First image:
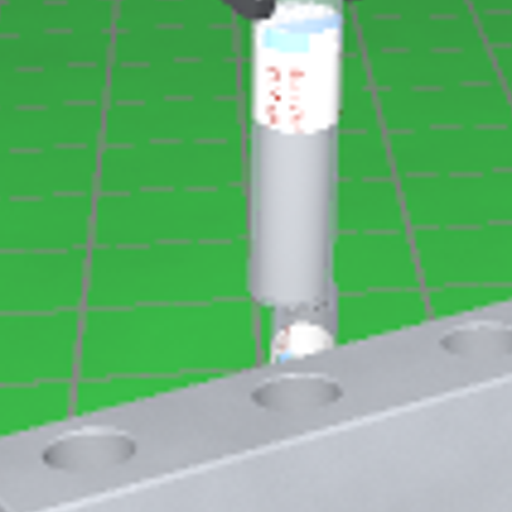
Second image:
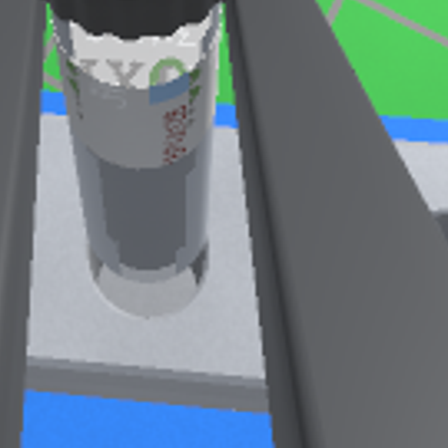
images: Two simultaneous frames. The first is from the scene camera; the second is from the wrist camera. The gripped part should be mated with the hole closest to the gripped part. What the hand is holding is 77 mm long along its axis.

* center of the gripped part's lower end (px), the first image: [290, 294]
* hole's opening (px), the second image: [146, 251]

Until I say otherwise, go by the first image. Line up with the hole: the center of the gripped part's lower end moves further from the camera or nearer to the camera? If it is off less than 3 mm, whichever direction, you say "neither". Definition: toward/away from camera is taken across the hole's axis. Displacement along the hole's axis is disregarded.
neither

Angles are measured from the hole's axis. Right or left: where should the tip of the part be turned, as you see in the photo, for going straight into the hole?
right

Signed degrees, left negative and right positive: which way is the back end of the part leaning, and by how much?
+4.2°
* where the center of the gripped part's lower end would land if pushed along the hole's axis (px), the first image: [296, 391]

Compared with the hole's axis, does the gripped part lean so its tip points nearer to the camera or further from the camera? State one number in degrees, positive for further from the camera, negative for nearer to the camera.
5.5
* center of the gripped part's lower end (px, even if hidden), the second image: [146, 219]
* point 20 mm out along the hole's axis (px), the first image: [291, 298]
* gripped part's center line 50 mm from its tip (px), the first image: [297, 55]
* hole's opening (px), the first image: [296, 391]
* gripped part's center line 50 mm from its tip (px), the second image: [137, 41]
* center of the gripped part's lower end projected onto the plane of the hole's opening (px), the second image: [146, 251]
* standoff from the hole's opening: 21 mm
